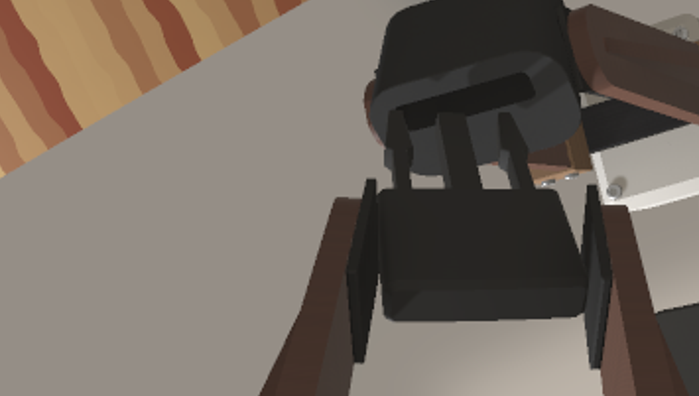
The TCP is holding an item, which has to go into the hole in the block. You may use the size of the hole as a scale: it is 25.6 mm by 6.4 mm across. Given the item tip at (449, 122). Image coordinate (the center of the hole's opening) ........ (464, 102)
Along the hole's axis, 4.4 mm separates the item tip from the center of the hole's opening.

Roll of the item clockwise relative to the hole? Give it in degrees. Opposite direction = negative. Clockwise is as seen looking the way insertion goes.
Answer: 28

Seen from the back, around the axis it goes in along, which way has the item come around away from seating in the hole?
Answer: Clockwise

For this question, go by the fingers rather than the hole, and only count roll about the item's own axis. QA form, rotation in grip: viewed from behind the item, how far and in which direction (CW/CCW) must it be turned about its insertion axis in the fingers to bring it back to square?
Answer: 5° CCW

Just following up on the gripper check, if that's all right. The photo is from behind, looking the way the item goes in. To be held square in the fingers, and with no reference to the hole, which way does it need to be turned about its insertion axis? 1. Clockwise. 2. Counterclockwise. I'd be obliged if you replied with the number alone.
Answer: 2

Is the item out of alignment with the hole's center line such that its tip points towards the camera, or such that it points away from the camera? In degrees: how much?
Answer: 9° away

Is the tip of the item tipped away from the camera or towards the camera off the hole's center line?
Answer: away

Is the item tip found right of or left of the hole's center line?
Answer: left

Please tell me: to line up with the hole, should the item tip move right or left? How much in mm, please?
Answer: 2.4 mm right

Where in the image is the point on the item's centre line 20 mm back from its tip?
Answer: (463, 190)

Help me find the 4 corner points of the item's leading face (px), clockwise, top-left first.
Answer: (388, 109), (511, 112), (508, 135), (386, 133)

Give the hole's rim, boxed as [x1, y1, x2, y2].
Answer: [391, 70, 538, 133]

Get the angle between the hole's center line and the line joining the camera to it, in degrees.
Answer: 40

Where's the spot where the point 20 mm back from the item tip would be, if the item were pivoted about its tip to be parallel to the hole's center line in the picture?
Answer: (442, 204)

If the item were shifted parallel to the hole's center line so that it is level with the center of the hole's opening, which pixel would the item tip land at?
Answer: (450, 106)
